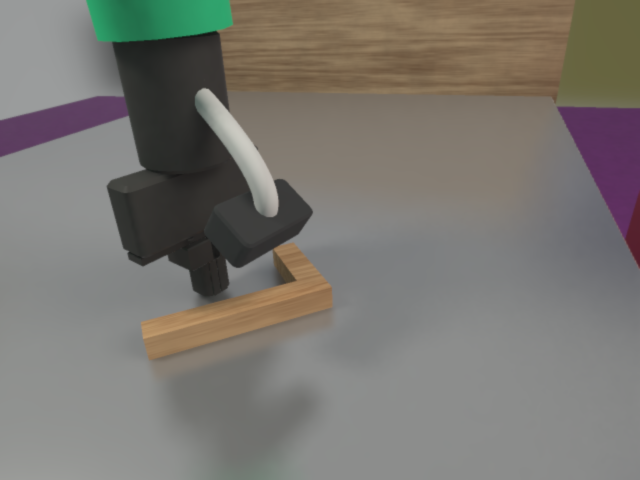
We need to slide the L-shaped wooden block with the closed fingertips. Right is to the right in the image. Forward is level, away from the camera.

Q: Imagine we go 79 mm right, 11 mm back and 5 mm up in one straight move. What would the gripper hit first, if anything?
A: The L-shaped wooden block
